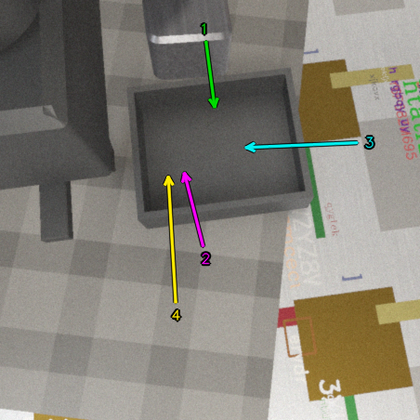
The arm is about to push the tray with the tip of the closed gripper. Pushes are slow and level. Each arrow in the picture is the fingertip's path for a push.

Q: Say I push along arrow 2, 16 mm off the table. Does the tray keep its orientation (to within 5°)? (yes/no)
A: no

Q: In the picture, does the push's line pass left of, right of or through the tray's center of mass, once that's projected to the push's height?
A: Left of it

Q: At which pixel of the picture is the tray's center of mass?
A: [219, 151]

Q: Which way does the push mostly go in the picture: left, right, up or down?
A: up
